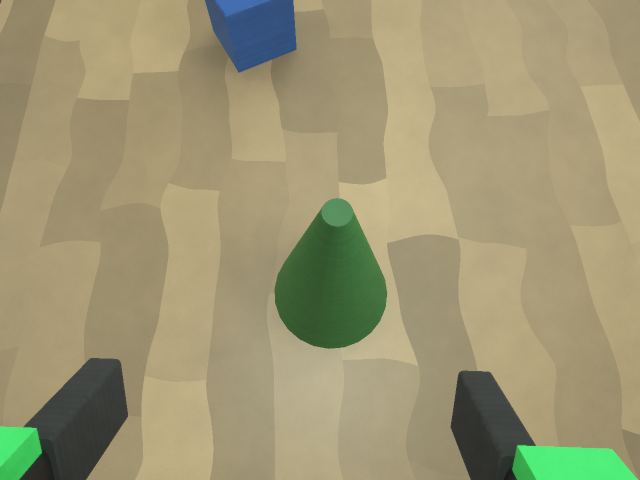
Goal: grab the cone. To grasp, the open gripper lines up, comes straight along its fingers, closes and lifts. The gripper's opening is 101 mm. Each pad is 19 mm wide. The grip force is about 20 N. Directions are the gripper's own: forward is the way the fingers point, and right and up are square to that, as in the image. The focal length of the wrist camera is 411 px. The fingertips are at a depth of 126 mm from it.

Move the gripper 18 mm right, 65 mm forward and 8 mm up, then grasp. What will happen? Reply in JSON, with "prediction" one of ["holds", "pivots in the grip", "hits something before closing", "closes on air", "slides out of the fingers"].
{"prediction": "holds"}

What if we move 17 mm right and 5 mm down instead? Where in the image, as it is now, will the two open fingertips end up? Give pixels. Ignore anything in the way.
(180, 402) and (506, 414)
